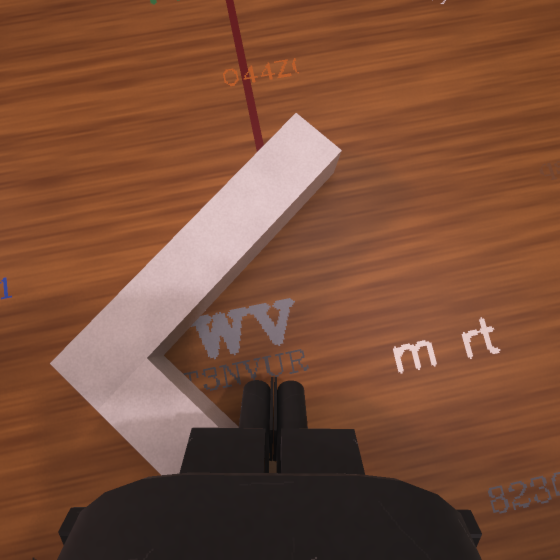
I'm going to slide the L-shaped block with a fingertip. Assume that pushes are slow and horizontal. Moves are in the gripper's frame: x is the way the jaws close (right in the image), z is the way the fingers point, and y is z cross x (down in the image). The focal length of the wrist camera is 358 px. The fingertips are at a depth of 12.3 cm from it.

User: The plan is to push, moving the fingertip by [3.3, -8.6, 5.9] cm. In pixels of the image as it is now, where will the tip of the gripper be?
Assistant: [362, 116]

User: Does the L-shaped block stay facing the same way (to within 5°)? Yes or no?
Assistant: Yes

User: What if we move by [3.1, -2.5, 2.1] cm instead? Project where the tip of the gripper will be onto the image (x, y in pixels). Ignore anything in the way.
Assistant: [360, 300]

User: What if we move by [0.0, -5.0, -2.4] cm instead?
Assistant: [275, 293]

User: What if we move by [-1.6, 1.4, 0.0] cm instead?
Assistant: [229, 421]

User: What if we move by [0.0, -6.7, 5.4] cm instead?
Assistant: [277, 165]

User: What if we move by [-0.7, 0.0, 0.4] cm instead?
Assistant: [254, 384]
